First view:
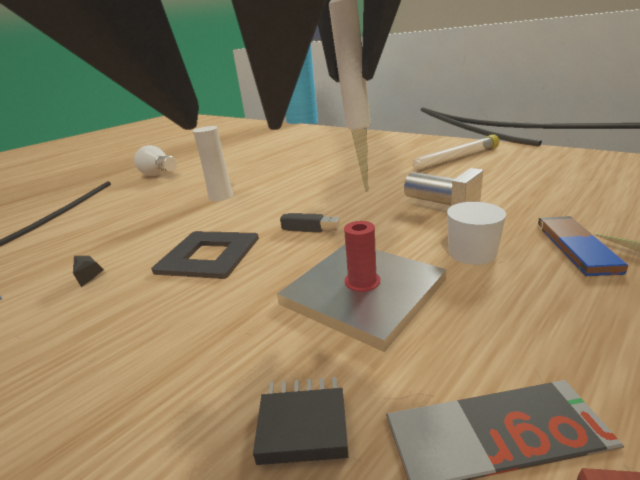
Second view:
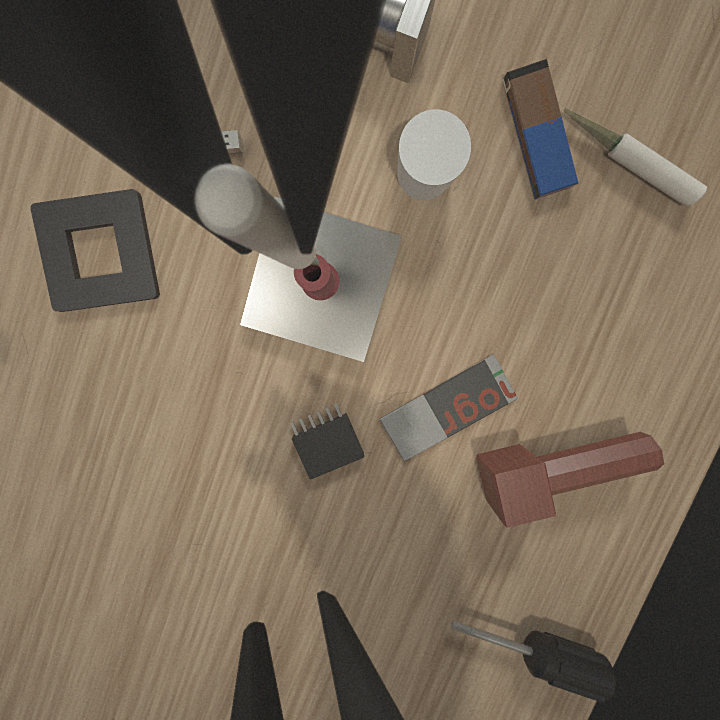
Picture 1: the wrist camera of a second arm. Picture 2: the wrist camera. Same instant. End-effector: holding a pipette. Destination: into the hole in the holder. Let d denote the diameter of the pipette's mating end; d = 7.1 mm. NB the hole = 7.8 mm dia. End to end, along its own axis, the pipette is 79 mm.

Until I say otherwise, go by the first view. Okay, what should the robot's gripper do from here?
Swing the pipette's top 4 deg right, pivoting on its tip. Move the pipette 5 mm left and 1 mm away from the camera. Then guide it straight in.
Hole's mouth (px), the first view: (359, 227)
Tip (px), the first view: (366, 191)
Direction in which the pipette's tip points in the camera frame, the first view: [0.17, 0.87, 0.46]
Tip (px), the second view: (317, 263)
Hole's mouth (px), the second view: (311, 272)
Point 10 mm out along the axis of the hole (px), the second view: (308, 268)
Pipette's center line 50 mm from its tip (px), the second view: (279, 236)
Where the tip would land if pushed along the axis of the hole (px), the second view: (323, 271)
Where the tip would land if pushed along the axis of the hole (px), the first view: (368, 227)
